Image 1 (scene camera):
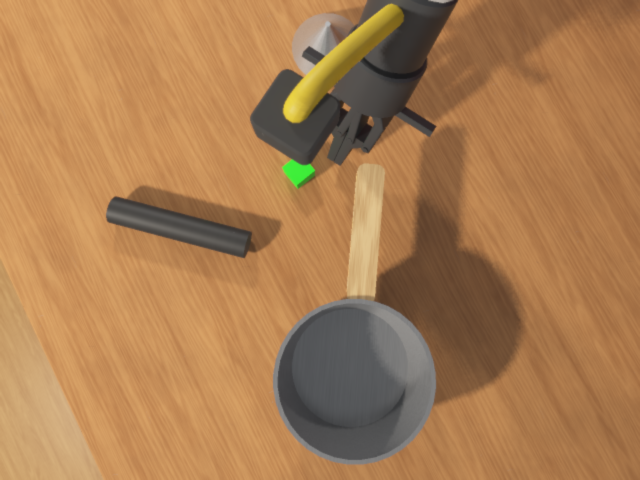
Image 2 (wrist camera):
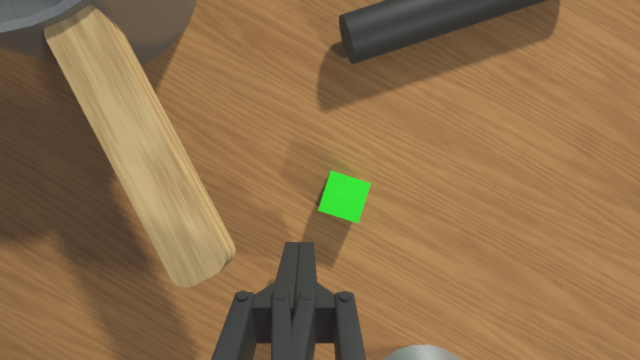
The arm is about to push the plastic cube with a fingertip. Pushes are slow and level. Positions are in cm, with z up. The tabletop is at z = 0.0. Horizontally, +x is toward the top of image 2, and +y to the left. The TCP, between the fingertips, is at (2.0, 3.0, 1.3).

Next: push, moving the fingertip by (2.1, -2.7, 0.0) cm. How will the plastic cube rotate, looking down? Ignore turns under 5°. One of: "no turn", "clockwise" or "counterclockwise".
counterclockwise

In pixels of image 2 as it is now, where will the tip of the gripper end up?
(352, 217)

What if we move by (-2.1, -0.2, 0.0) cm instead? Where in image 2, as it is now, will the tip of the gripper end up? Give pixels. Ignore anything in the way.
(304, 299)
